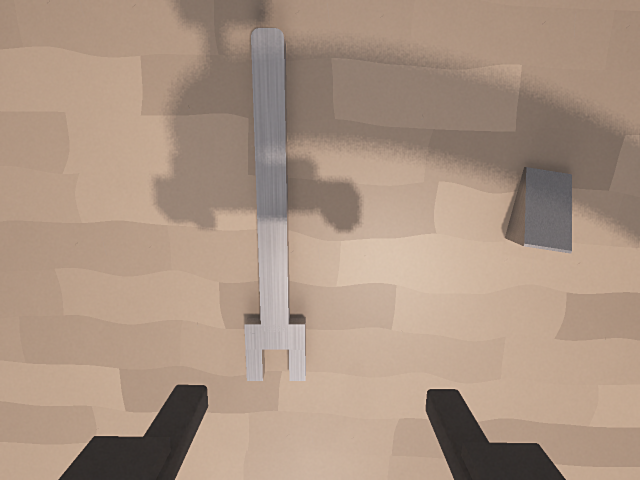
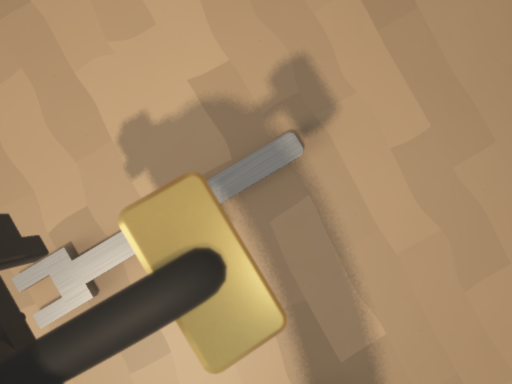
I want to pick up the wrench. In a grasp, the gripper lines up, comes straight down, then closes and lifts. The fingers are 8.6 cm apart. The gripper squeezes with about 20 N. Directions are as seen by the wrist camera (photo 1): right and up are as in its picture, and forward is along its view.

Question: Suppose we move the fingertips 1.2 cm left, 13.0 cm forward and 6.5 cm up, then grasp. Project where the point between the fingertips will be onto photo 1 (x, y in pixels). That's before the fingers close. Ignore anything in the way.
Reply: [302, 237]

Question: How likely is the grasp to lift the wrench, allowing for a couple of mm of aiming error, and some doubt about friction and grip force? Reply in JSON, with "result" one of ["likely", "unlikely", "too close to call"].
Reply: {"result": "likely"}

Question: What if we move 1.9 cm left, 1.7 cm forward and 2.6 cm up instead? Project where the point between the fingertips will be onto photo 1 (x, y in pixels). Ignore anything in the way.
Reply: [273, 321]

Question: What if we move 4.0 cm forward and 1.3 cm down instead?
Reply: [317, 389]

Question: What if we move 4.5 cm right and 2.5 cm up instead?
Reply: [431, 336]

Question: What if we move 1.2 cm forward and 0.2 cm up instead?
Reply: [317, 381]

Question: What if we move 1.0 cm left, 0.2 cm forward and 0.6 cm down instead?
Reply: [291, 412]

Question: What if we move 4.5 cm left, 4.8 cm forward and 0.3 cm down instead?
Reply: [233, 363]

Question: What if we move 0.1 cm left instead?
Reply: [315, 398]
